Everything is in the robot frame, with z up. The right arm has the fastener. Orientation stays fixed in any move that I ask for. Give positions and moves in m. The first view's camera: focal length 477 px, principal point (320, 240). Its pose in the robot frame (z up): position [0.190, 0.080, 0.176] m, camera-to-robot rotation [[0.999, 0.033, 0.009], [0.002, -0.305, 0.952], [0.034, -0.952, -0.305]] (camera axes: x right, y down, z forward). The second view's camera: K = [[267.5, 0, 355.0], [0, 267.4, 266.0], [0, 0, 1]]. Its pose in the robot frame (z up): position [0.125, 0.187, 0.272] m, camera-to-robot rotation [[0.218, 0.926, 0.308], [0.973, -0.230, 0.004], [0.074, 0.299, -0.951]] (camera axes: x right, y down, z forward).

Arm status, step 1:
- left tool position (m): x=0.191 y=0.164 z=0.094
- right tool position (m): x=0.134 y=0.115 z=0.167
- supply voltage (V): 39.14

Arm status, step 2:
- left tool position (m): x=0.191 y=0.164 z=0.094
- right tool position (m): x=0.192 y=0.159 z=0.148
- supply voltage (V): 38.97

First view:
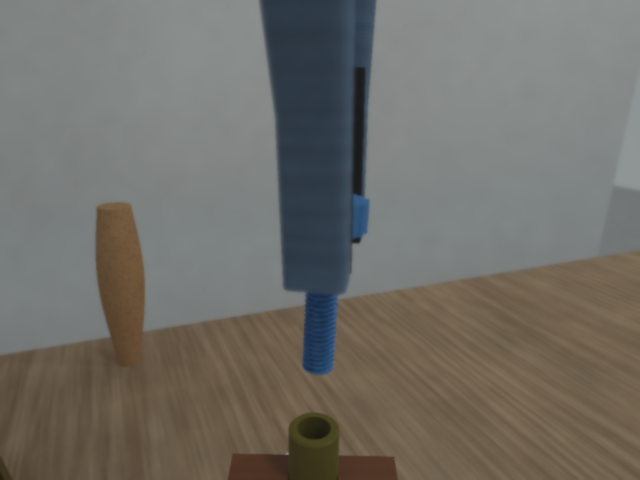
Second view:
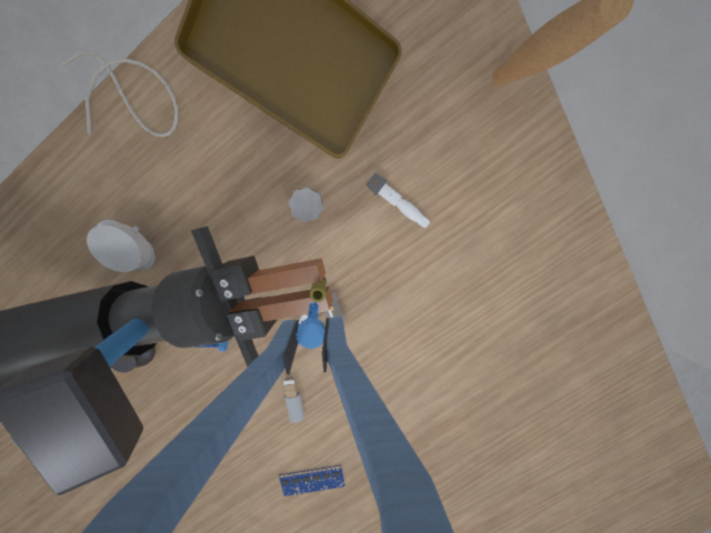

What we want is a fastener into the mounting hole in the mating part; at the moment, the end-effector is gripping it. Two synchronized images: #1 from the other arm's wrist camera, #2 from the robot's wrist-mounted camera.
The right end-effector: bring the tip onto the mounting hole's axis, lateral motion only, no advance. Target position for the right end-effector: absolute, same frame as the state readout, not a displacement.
x=0.192 y=0.160 z=0.148
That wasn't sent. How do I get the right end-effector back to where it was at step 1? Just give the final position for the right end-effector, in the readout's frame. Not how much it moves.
x=0.134 y=0.115 z=0.167
